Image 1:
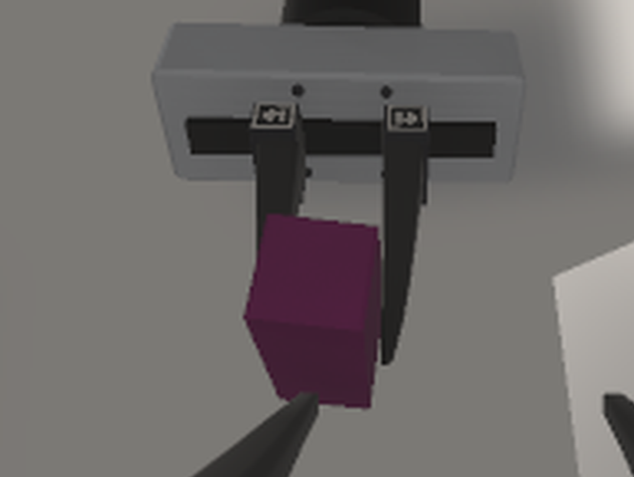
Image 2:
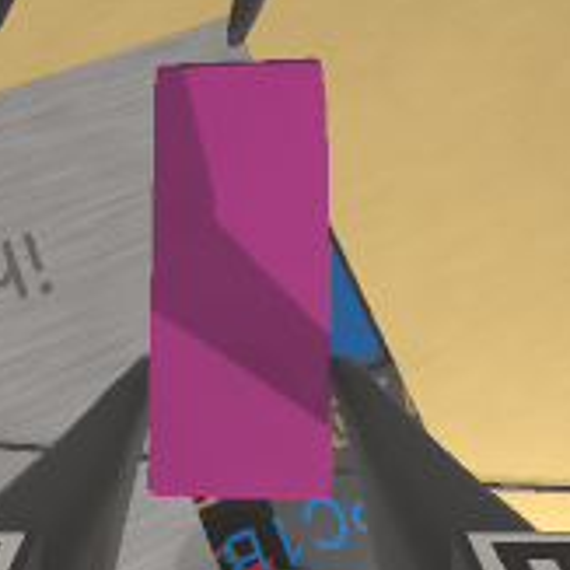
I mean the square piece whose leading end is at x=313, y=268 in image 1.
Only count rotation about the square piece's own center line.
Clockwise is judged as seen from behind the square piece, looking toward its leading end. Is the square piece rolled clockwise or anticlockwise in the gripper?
anticlockwise
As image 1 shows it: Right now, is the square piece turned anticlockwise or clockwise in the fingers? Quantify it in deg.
clockwise, 7 degrees
